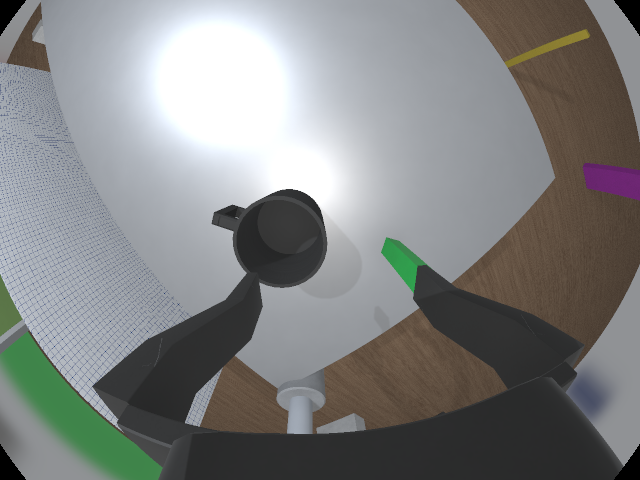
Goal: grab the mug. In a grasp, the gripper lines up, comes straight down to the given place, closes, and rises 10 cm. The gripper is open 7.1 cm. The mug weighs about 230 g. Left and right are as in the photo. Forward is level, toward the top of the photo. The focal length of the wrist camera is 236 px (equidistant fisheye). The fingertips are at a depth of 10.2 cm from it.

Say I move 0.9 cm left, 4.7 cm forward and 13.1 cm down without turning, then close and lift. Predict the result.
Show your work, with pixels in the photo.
Open fingertips: (278, 177) and (354, 175)
Their height above the table: 6.1 cm
Way in: clear.
Between the pads: nothing. They close 0.6 cm to the side of it.
Answer: The fingers miss it, and close on air.
